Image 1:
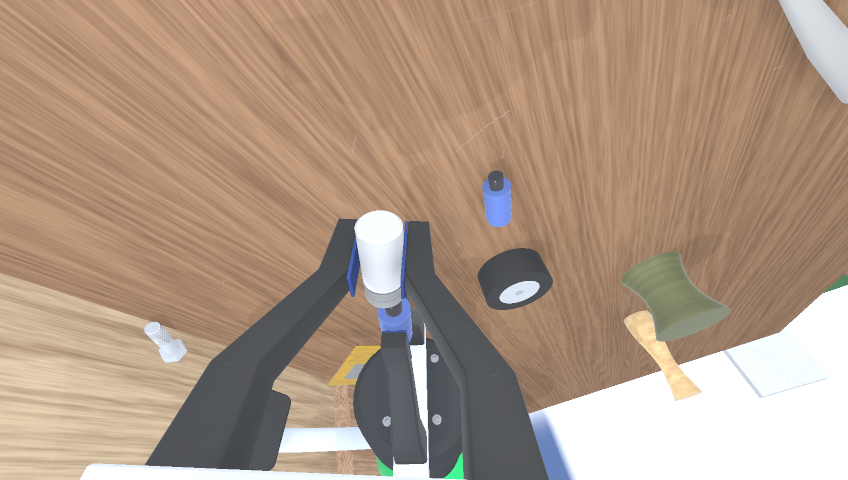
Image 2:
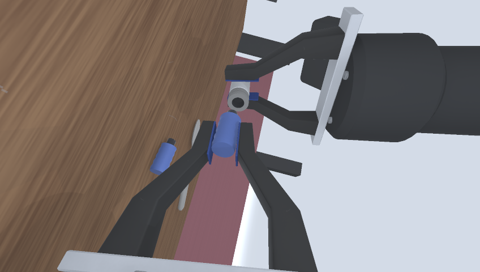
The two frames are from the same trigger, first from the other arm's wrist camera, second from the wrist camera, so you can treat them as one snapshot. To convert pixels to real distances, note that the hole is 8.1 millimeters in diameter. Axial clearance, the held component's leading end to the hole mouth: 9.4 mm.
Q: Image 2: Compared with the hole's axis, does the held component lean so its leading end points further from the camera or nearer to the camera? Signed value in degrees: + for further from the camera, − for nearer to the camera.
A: -2

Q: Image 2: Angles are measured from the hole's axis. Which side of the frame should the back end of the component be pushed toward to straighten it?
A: Right

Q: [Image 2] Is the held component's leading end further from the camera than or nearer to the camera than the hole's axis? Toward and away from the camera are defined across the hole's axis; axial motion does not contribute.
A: further

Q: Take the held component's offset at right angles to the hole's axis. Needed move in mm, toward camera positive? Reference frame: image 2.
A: 2 mm

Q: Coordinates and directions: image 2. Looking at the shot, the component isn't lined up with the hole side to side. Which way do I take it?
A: Right
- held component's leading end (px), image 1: (392, 299)
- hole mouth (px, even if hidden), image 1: (385, 291)
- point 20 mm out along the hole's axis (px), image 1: (388, 321)
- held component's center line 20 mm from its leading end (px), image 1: (396, 324)
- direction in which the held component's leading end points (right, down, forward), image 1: [-0.02, -0.66, -0.75]
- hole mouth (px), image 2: (238, 102)
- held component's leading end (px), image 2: (232, 113)
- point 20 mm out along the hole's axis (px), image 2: (235, 121)
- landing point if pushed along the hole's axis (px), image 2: (233, 105)
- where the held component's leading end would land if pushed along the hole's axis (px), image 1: (391, 284)

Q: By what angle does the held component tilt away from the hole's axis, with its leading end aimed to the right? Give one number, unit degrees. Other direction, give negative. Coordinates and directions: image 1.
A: -2

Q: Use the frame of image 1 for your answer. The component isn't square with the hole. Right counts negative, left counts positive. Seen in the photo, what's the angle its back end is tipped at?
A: -2°
